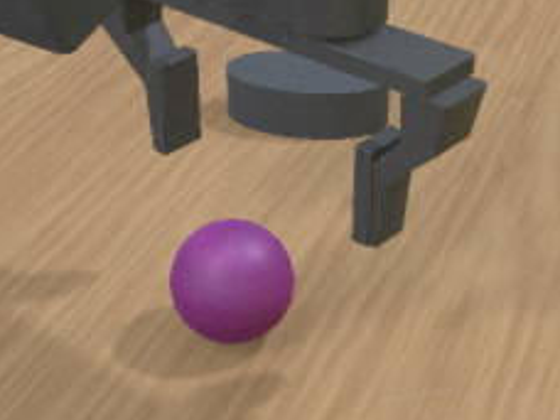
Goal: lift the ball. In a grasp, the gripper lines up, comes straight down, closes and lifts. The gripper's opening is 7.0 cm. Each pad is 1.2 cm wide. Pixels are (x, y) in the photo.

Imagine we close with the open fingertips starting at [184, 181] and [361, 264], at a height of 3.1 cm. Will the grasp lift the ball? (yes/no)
no
